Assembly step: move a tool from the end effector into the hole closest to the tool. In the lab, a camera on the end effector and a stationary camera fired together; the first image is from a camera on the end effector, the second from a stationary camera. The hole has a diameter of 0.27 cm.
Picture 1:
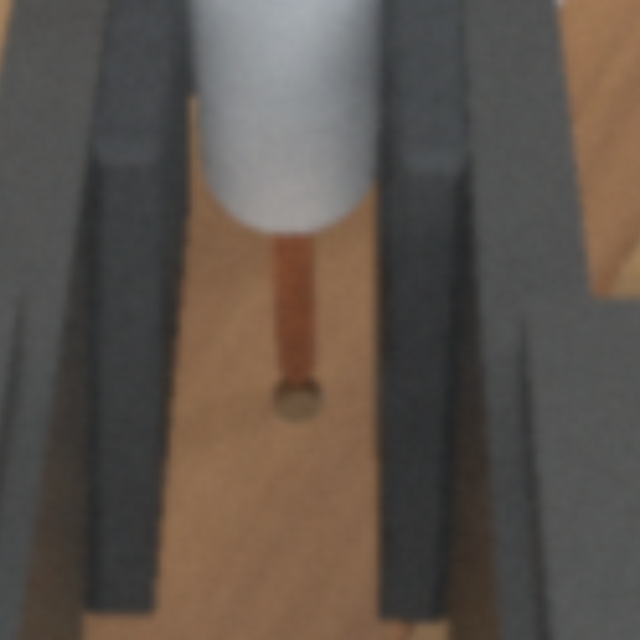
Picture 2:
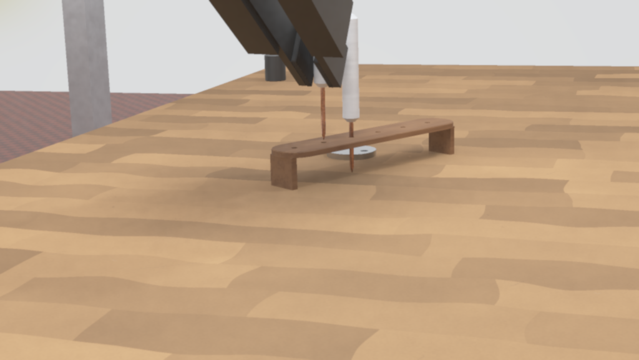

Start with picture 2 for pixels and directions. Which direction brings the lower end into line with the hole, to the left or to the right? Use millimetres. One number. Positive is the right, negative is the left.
-0.1
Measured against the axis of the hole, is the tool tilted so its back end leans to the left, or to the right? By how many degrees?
right, 0.1°
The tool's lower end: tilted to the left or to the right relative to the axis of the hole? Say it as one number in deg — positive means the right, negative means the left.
-0.1
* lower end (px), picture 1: [297, 383]
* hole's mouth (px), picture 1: [297, 398]
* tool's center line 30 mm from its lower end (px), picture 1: [288, 106]
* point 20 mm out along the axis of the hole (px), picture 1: [291, 227]
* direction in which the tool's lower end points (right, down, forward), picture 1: [-0.02, 0.61, 0.80]
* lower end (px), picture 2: [323, 139]
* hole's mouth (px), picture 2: [323, 142]
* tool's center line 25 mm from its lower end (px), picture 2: [322, 84]
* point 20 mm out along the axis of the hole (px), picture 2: [322, 98]
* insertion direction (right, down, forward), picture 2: [0.02, 0.97, 0.22]
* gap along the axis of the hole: 1.1 mm
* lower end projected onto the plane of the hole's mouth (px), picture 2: [323, 142]
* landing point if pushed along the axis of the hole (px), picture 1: [297, 392]
